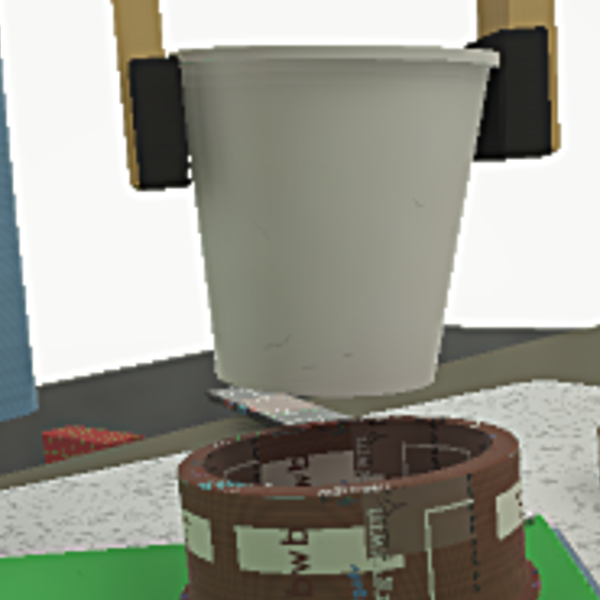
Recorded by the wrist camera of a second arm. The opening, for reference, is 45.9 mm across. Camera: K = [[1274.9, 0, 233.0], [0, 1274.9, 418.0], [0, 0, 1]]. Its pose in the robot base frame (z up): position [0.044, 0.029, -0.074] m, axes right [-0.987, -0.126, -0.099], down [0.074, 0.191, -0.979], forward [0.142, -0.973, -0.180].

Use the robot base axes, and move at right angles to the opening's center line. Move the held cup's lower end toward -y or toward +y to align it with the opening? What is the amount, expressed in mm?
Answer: Can't tell exactly from this view: somewhere between 11 mm +y and 22 mm +y. I'd look again from closer, or from another side.
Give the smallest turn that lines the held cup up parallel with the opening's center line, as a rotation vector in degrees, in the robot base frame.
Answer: [1, 6, 0]
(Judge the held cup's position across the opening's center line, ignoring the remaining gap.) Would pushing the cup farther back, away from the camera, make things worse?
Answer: Yes
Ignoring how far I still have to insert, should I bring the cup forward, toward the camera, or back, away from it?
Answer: I should bring it forward.
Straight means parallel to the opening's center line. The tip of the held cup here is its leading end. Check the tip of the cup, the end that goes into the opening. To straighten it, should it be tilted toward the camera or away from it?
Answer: Toward the camera
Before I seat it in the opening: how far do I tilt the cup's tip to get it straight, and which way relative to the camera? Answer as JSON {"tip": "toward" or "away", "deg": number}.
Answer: {"tip": "toward", "deg": 1.9}
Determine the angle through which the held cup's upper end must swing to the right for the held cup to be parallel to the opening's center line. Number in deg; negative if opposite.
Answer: -6.2
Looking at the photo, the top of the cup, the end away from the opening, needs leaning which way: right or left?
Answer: left
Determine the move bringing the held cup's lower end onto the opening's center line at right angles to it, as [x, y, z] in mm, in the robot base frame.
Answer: [-3.4, 17.8, 0.0]
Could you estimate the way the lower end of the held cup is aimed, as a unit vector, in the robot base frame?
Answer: [0.11, -0.03, -0.99]
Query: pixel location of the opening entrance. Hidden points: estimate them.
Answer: (345, 449)
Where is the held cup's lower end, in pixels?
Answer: (324, 374)
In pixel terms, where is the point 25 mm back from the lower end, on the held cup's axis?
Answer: (328, 227)
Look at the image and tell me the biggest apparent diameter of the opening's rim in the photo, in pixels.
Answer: 292 px
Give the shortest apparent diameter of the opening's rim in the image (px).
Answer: 62 px
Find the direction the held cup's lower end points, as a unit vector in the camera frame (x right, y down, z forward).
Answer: [-0.01, 0.98, 0.22]
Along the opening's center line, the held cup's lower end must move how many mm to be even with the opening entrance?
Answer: 9 mm
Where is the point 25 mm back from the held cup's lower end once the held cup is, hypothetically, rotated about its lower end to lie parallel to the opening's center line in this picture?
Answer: (312, 227)
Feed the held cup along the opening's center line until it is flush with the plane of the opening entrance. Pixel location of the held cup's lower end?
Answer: (329, 428)
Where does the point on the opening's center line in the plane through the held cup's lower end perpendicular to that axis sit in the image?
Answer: (340, 391)
